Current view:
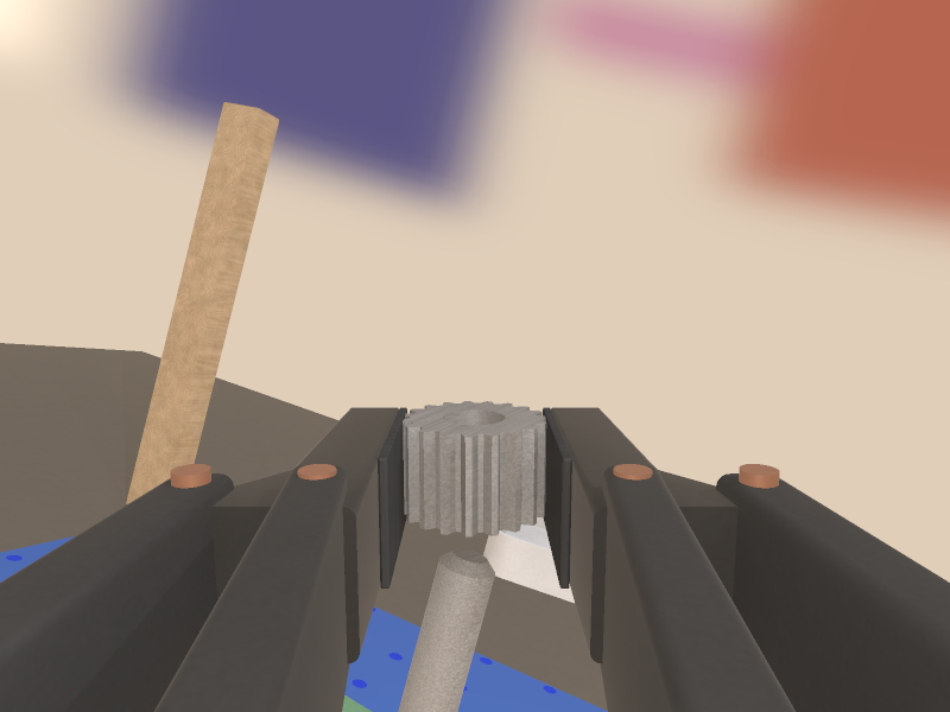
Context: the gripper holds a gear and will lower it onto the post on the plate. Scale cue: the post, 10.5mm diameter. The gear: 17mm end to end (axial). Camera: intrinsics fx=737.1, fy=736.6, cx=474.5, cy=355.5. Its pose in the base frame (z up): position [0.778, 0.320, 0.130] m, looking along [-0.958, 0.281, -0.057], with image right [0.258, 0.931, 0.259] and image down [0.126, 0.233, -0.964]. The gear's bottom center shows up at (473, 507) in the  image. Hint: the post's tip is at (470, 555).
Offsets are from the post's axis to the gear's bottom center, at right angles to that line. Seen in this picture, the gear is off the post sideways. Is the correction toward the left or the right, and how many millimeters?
Toward the right, 1.6 mm
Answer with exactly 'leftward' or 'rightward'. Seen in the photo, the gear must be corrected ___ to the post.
rightward
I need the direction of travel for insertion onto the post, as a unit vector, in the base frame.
[0.00, 0.00, -1.00]
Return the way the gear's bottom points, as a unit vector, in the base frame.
[-0.03, 0.28, -0.96]
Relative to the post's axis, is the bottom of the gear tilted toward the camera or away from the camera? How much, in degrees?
away, 7°
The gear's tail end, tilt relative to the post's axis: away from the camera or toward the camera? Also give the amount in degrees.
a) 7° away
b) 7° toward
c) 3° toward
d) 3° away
b
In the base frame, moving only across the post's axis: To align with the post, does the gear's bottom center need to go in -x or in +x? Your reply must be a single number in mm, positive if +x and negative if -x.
-0.4
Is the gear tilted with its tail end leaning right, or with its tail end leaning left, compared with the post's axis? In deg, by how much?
left, 14°
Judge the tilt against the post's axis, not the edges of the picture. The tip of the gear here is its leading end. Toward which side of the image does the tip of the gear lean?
Right
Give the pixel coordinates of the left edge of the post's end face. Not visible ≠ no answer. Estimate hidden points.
(453, 550)
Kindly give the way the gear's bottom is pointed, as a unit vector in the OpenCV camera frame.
[0.00, 0.99, 0.16]
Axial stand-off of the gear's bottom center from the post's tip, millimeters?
8.9 mm
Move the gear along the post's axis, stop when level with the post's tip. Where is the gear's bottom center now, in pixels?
(461, 555)
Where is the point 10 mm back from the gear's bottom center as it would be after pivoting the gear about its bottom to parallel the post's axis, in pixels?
(488, 454)
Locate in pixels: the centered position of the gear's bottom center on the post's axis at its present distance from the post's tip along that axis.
(483, 509)
